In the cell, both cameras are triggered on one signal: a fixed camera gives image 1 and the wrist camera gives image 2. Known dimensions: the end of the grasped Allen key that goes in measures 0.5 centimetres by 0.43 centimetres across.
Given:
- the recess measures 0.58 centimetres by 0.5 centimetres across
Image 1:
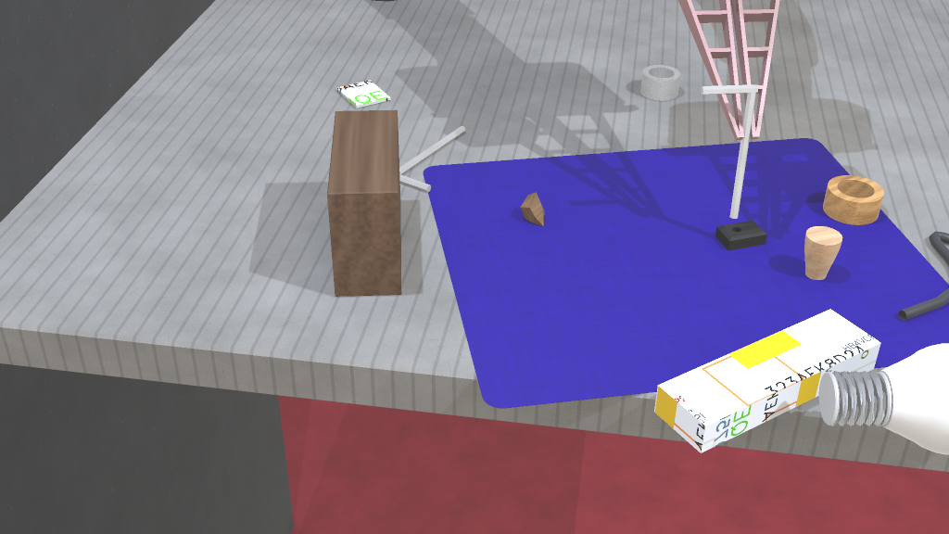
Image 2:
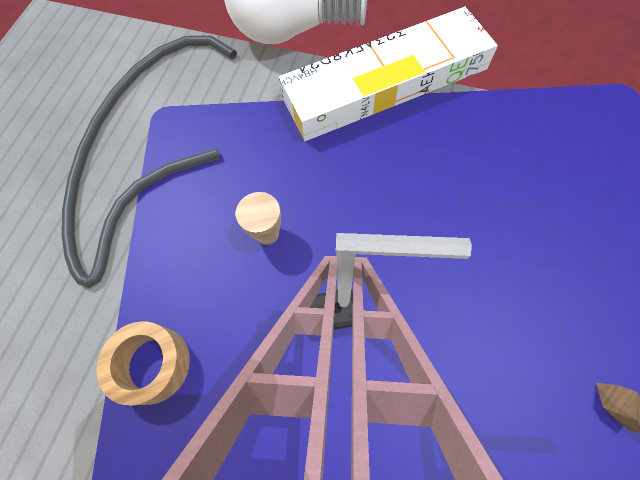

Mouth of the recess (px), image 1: (736, 229)
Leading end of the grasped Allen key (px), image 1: (733, 217)
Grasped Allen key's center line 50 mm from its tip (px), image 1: (744, 140)
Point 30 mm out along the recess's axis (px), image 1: (744, 186)
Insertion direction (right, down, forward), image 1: [-0.01, 0.82, 0.57]
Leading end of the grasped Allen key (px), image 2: (343, 302)
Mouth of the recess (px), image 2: (336, 307)
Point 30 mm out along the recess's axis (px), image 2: (335, 291)
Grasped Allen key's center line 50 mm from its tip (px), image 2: (345, 274)
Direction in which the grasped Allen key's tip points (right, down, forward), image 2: [0.05, 0.32, 0.95]
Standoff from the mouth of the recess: 9.3 mm
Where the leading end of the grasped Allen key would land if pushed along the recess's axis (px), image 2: (343, 306)
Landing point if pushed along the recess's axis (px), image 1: (731, 230)
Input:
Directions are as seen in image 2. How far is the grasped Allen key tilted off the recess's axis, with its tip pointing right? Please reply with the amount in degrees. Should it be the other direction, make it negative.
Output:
0
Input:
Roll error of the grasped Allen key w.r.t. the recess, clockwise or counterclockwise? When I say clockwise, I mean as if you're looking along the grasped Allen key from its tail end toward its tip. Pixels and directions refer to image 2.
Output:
Clockwise
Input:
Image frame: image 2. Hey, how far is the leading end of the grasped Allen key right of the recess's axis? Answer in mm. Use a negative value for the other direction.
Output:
3.5
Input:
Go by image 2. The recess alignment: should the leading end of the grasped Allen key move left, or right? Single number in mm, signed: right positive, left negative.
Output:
-3.5
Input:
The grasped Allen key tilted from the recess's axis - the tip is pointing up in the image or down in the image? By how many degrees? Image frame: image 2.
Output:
Up, 3 deg
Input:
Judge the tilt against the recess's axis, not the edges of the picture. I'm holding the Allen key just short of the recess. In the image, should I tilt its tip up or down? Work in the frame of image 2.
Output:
Down
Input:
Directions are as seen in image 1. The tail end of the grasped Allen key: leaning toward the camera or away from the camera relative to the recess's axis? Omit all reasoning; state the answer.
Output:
Away
